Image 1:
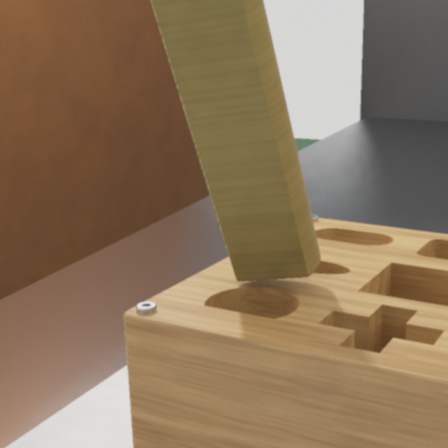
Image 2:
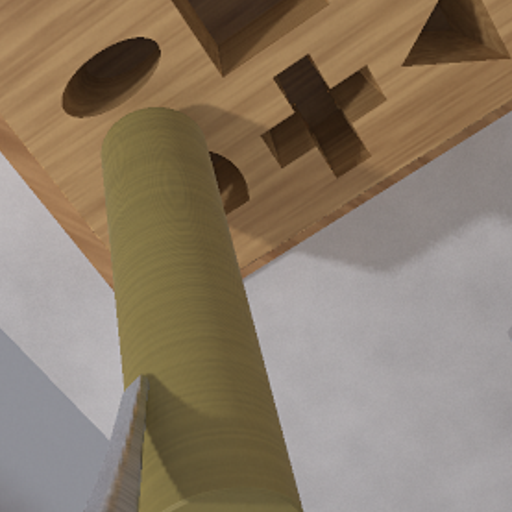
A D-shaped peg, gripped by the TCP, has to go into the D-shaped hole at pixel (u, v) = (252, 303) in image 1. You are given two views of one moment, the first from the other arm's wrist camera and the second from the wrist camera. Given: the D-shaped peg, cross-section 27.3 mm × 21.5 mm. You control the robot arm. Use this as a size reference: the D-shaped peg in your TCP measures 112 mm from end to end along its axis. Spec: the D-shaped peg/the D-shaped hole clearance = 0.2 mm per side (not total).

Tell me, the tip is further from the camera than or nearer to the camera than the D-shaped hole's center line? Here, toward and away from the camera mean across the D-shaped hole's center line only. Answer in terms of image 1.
Further

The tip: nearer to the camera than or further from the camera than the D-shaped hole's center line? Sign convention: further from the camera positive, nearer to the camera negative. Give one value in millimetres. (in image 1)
17

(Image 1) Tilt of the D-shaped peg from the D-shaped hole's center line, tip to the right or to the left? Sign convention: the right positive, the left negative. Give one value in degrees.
13

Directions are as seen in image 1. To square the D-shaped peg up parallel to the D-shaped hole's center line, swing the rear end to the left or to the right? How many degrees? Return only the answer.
13 deg right

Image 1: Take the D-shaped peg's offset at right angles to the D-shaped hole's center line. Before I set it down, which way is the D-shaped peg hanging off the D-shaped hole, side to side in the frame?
Right

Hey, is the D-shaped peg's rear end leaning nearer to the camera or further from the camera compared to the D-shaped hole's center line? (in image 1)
Nearer

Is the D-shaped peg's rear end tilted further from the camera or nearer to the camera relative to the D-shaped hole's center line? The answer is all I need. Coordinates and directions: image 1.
Nearer

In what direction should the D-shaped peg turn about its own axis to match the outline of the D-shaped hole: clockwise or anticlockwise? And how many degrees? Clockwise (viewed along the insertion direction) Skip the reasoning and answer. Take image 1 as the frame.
14 deg clockwise

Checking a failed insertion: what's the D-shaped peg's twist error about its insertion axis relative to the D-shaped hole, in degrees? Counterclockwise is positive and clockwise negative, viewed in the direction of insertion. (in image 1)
14°
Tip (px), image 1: [277, 265]
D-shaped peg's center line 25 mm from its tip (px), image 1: [259, 196]
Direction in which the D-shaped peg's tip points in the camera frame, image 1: [0.19, 0.80, 0.57]
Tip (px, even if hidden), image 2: [154, 152]
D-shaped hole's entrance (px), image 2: [198, 199]
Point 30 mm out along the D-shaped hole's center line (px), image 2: [199, 239]
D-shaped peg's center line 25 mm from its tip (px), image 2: [165, 212]
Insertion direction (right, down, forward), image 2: [-0.03, -0.42, 0.90]
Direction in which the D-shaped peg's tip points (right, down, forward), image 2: [-0.16, -0.68, 0.71]
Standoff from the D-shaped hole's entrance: 6 mm
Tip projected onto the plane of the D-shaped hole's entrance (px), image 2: [155, 146]
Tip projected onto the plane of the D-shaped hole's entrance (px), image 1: [277, 283]

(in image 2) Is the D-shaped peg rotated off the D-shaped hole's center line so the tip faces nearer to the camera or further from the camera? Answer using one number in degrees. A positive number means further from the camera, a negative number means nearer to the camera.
-18

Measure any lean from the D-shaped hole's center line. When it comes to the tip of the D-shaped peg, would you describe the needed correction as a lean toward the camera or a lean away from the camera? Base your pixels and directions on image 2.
Away
